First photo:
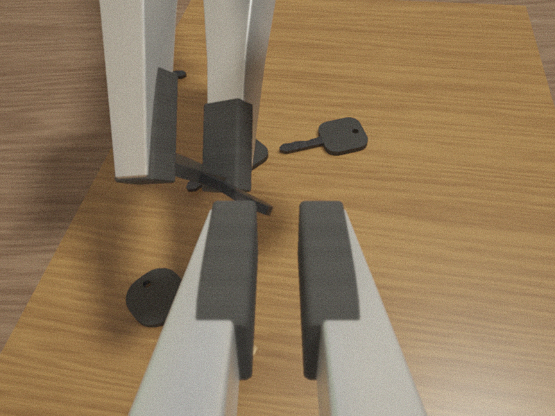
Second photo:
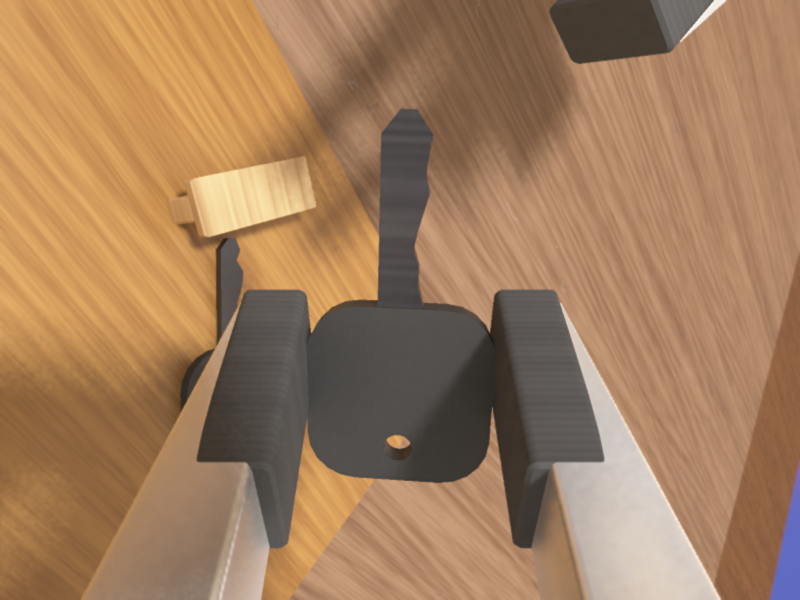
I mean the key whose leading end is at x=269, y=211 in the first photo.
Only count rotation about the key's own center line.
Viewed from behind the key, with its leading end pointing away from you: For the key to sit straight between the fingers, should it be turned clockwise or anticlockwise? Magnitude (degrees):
clockwise, 4.2°
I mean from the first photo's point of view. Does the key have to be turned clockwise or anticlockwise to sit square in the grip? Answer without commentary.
anticlockwise
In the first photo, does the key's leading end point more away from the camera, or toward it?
toward
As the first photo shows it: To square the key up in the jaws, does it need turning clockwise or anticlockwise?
anticlockwise
